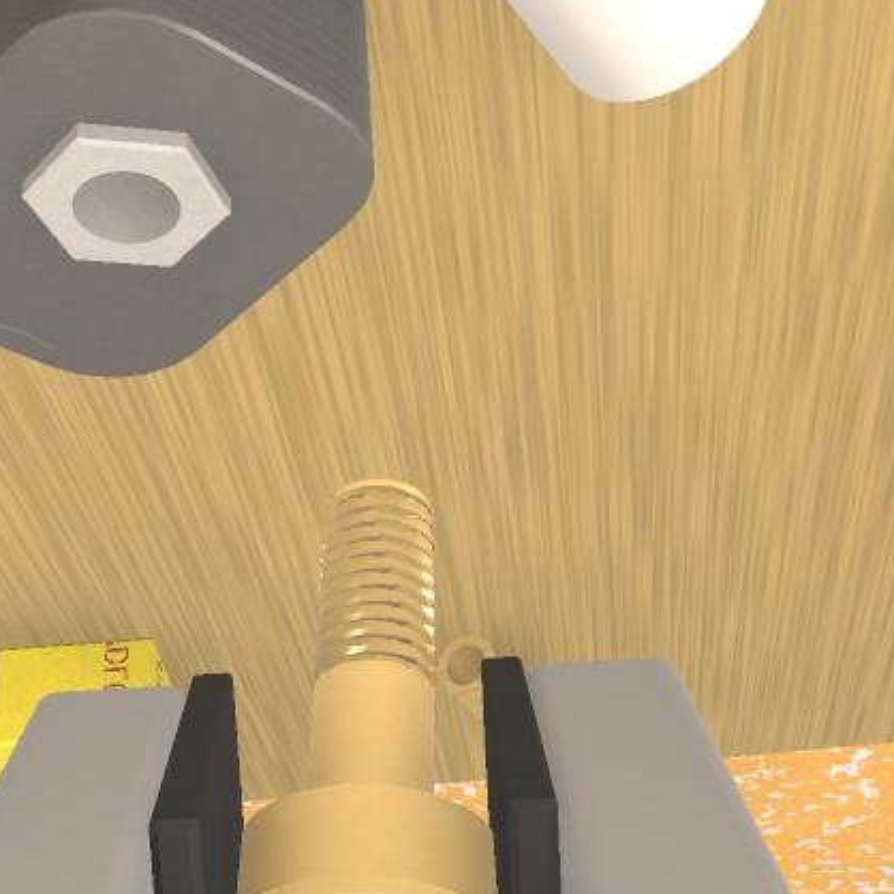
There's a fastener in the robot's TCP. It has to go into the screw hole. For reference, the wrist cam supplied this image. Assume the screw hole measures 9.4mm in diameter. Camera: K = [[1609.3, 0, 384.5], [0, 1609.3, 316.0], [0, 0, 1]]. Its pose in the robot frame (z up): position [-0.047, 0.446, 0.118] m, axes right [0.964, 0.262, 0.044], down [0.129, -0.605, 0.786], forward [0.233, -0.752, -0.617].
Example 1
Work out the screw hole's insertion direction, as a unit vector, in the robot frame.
[0.00, 0.00, -1.00]
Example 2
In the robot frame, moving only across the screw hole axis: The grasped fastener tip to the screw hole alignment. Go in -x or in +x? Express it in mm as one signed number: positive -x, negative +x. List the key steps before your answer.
Move right ≈ -20.0 mm, along [0.98, 0.19, 0.00]
Move away from the camera ≈ 8.3 mm, along [0.19, -0.98, 0.00]
x: -20.0 × 0.98 + 8.3 × 0.19 = -18.0 mm
Final answer: 18.0
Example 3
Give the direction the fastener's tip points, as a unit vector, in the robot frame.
[0.09, -0.08, -0.99]
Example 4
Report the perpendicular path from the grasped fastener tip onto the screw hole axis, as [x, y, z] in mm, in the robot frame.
[-18.1, -11.9, 0.0]
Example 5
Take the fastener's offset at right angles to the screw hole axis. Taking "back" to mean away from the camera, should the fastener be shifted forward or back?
back
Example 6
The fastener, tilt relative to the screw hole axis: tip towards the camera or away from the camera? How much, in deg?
Away, 6 deg
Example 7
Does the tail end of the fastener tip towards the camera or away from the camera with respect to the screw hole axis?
Towards
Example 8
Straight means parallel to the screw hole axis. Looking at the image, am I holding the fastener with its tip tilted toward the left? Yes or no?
No
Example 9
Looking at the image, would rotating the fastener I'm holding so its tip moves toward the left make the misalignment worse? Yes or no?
No
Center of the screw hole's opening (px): (126, 208)
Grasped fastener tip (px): (379, 510)
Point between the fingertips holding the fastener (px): (362, 761)
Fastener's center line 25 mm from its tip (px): (368, 845)
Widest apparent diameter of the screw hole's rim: 108 px
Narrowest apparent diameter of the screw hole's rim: 71 px
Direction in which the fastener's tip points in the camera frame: [0.02, -0.72, 0.70]
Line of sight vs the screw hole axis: 48 deg
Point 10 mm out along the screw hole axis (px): (120, 297)
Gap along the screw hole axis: 35.6 mm
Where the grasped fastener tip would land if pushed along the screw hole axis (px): (361, 146)
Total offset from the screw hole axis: 21.6 mm
